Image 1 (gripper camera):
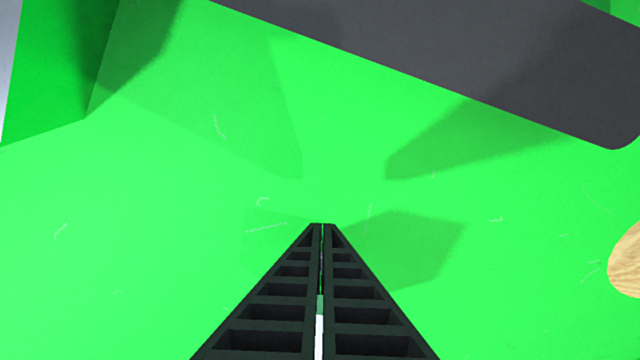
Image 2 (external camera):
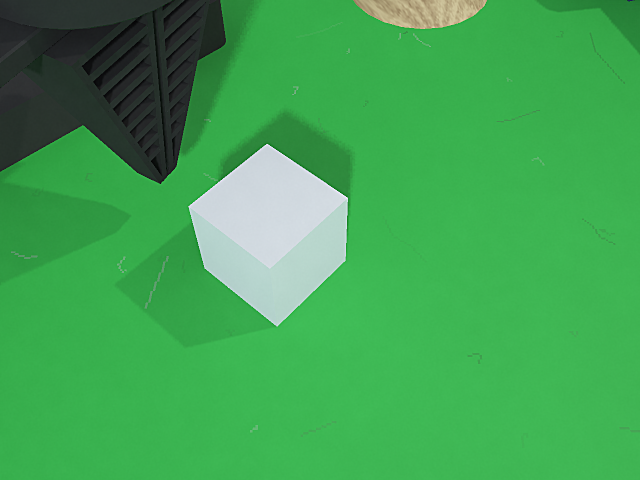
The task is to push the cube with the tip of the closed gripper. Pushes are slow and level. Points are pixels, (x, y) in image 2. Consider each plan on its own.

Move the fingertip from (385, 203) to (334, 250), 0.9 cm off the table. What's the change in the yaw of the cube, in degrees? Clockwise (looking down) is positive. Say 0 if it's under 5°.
28

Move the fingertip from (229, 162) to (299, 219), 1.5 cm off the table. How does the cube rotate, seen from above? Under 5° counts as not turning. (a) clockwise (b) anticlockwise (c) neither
a

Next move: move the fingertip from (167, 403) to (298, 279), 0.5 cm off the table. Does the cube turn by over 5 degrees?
Yes

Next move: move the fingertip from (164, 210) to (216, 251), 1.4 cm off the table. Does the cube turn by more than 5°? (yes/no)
yes

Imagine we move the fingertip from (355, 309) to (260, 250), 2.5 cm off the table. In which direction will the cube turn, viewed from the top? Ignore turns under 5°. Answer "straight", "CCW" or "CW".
CW

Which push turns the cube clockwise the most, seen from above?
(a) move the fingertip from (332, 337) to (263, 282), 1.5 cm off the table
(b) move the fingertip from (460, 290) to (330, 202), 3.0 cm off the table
(a)

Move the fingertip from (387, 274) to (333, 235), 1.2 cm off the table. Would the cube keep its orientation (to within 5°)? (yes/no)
no

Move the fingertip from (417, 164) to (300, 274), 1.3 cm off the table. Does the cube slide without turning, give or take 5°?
No
